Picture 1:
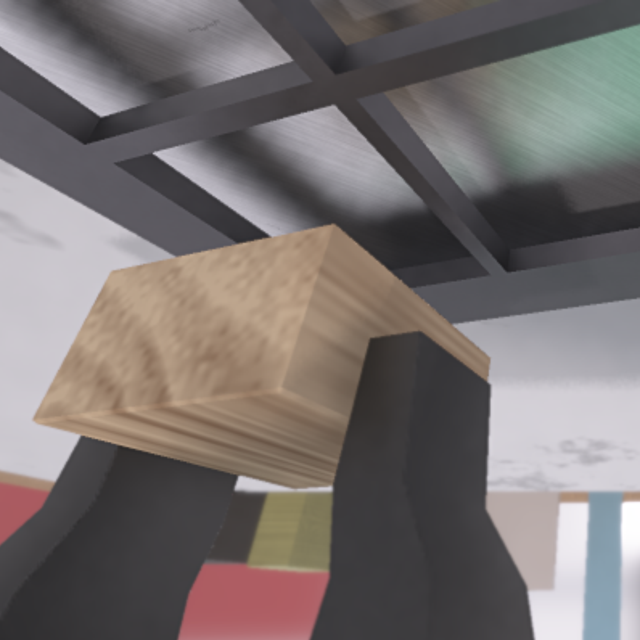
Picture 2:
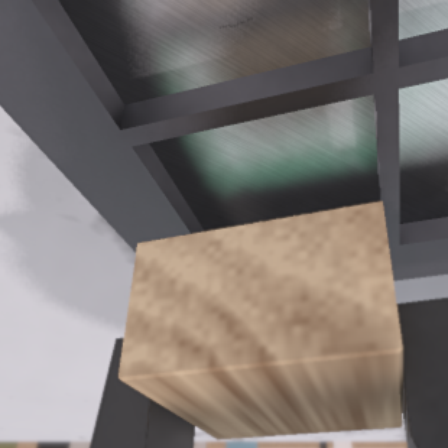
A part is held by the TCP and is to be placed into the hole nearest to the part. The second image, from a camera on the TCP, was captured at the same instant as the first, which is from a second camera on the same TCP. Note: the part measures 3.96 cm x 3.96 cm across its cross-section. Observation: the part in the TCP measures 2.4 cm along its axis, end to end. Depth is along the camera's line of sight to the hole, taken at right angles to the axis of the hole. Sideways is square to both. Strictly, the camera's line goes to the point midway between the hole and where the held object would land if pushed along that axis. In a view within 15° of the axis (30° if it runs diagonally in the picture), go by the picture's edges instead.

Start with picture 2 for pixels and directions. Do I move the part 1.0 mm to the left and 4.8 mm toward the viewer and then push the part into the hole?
Yes. It's already straight, so go ahead.

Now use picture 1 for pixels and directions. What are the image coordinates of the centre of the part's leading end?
(329, 318)

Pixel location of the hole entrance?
(330, 227)

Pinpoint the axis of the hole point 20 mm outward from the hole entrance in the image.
(300, 326)

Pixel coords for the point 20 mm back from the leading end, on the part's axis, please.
(297, 427)

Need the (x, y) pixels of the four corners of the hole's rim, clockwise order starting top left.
(112, 163), (334, 104), (491, 275), (327, 301)

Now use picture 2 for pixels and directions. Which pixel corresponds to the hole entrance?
(276, 204)

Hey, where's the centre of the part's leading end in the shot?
(281, 286)

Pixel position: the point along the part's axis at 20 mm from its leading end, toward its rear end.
(283, 384)

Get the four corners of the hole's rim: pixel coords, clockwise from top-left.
(131, 146), (375, 94), (383, 247), (216, 271)

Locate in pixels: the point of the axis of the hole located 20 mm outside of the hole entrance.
(276, 293)

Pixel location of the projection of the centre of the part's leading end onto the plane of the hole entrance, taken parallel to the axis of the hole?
(281, 219)

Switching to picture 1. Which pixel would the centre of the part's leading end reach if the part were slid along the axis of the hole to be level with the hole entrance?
(350, 244)
